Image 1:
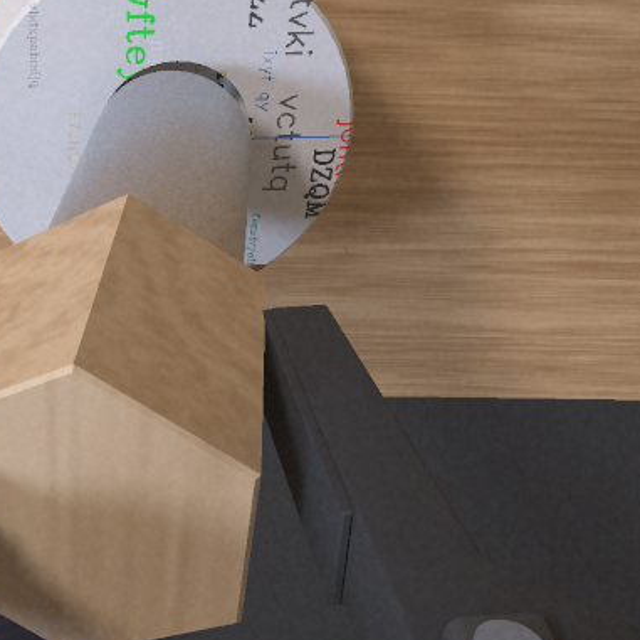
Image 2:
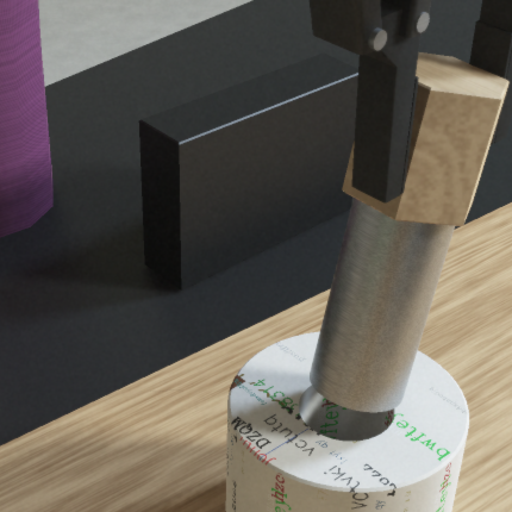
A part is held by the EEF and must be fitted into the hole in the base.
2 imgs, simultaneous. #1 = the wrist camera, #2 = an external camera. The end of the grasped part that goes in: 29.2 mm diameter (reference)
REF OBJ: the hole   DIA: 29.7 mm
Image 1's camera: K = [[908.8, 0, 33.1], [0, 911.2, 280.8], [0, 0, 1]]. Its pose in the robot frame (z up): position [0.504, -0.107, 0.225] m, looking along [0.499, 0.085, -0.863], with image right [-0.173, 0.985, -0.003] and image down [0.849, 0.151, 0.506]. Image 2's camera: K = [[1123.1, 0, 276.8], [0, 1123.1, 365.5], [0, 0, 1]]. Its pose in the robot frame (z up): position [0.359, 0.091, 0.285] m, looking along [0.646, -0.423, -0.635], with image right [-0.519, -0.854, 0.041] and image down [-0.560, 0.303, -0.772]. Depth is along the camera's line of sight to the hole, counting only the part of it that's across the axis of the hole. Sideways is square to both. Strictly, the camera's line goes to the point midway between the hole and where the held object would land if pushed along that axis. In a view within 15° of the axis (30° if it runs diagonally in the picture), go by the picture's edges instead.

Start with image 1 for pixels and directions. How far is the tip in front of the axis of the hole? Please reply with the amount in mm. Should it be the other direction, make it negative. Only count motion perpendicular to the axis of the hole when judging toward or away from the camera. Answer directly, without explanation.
2.0
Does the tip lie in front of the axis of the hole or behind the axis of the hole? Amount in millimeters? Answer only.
2.0 mm in front
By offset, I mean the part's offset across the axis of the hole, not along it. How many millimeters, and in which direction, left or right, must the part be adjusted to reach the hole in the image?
1.0 mm, right
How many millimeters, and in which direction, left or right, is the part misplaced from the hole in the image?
1.0 mm, left
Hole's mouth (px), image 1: (172, 135)
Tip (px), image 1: (171, 146)
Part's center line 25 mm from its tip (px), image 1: (156, 205)
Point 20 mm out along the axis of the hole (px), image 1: (187, 177)
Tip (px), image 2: (356, 385)
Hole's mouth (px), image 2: (346, 408)
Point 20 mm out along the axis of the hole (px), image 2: (352, 357)
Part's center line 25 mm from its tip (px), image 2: (376, 313)
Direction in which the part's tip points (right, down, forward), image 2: [-0.20, 0.85, 0.49]
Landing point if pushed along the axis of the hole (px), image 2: (353, 408)
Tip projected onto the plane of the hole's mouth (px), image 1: (165, 128)
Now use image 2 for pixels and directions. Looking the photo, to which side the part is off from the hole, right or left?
Right
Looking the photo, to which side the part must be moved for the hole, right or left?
Left
